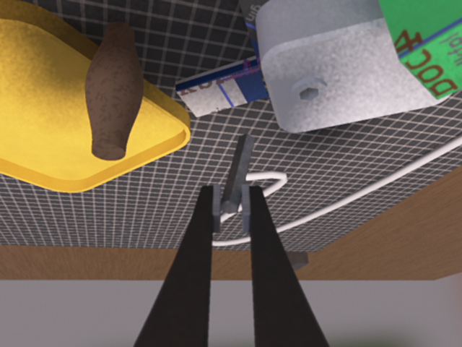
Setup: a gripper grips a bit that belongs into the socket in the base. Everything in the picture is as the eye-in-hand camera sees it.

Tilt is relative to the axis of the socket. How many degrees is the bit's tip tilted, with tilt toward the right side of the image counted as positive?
11°

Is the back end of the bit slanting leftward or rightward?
It slants leftward.

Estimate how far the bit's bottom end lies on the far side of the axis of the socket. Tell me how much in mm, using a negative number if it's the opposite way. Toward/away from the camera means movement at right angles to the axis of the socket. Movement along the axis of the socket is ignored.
9.9

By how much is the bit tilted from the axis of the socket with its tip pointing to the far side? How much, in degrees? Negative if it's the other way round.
20

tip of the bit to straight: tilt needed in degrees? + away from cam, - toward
-20°

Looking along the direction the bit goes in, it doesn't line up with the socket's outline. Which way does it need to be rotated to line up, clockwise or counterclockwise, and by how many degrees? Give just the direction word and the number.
counterclockwise 16

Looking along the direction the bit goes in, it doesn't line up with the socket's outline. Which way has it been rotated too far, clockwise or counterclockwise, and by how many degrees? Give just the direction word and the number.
clockwise 16
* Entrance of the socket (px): [309, 94]
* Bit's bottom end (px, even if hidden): [246, 139]
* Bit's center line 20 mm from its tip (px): [237, 176]
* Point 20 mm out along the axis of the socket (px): [318, 141]
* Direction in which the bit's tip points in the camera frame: [0.20, -0.71, 0.68]
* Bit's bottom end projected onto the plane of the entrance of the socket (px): [245, 121]
